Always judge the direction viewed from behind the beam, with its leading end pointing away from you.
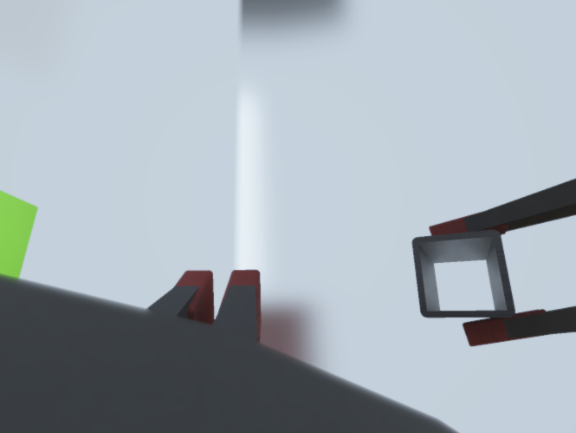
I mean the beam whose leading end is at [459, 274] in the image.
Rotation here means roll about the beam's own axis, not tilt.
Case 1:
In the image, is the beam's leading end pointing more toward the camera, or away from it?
toward

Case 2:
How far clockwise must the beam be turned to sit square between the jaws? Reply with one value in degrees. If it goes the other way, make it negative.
10
